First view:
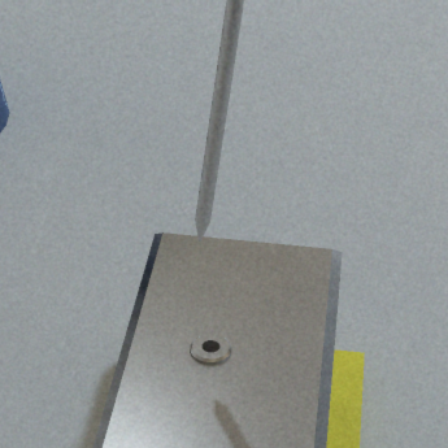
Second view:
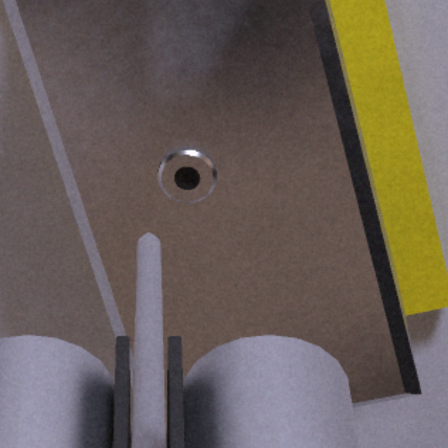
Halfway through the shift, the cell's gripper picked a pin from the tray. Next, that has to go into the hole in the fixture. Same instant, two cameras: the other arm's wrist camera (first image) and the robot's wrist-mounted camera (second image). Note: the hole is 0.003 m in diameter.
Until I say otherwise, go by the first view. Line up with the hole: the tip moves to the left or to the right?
Right
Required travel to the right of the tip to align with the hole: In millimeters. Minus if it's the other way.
1.9
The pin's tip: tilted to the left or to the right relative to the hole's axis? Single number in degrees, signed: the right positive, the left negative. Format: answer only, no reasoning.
-7
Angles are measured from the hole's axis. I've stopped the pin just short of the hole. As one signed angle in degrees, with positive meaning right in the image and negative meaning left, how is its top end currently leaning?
7°
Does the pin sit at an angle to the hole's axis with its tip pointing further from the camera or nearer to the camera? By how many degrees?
6° nearer
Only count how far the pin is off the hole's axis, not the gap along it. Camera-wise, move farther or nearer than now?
Nearer
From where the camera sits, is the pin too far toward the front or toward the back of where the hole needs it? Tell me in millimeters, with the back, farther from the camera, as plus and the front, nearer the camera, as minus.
+3.3 mm
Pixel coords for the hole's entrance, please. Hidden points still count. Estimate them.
(210, 346)
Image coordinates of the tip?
(199, 241)
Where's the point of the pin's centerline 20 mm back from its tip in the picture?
(217, 119)
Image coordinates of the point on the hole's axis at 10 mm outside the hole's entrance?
(211, 298)
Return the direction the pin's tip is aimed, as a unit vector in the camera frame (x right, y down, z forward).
[-0.17, 0.78, 0.60]
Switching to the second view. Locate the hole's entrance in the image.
(187, 178)
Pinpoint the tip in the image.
(148, 233)
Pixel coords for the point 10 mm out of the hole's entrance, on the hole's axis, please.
(182, 217)
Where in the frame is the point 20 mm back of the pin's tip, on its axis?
(148, 309)
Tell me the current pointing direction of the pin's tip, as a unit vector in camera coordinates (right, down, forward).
[0.00, -0.22, 0.97]
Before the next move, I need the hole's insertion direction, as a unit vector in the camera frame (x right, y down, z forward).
[0.07, -0.36, 0.93]
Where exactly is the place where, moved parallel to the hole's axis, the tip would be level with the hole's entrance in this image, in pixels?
(160, 159)
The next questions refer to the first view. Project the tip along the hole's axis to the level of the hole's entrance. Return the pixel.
(199, 332)
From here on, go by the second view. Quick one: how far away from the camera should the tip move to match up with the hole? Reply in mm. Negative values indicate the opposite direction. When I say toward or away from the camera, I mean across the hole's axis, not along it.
2.0
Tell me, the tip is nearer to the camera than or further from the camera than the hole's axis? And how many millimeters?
2.0 mm nearer
